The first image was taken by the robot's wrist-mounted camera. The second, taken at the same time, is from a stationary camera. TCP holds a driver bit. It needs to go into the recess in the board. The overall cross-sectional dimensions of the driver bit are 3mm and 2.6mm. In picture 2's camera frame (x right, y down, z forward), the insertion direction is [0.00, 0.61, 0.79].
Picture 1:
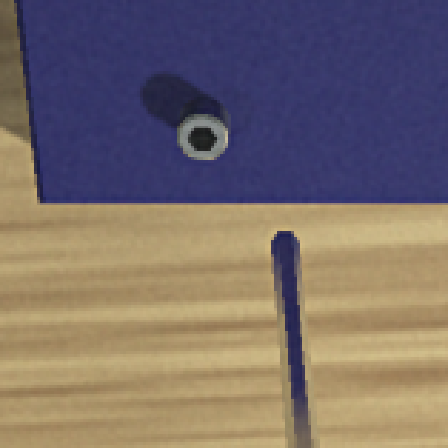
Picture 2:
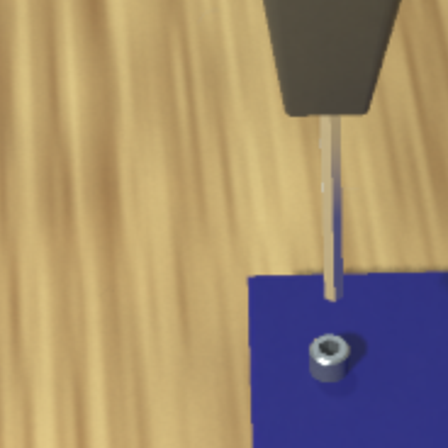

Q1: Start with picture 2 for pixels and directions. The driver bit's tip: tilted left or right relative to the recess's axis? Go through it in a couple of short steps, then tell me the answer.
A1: Tip at x=334, y=294
30 mm back along its center line: x=330, y=146
If it were straight, that would be at x=338, y=136
The difference has a component of 7.8 px left
At about 7.52 px/mm, that's 7.8 / 7.52 = 1.0 mm
Its back end leans asin(1.0 / 30) = 2° that way, so its tip points right
Answer: Right
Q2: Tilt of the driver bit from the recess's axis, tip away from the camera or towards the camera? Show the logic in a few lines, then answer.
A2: If it were straight, the driver bit would be seen about 44° from end-on
It's seen about 41° from end-on
Its back end leans 44 - 41 = 3° towards the camera, so its tip points away from the camera
Answer: Away
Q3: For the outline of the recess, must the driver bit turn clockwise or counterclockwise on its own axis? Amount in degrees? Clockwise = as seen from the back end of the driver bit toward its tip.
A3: Can't tell exactly from this view: probably between 18° clockwise and 11° counterclockwise. I'd look again from closer, or from another side.
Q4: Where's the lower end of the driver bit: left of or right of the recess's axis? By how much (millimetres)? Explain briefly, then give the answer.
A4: Tip at x=334, y=294, recess at x=329, y=347
Gap along the axis ≈ 22.0 mm
Pushed straight in, it lands at x=330, y=396
Its miss has a component of 2.7 px right
Scale that way ≈ 6.55 px/mm
Offset = 2.7 / 6.55 = 0.4 mm
Answer: 0.4 mm right
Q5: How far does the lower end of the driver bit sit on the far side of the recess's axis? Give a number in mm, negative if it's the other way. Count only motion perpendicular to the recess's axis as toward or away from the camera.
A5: -10.0
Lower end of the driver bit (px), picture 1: x=284, y=240
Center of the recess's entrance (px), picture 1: x=202, y=138
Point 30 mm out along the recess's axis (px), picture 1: x=187, y=279
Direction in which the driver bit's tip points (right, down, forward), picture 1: [-0.06, -0.64, 0.77]
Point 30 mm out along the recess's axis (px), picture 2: x=333, y=205
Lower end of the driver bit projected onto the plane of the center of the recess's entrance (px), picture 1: x=287, y=140
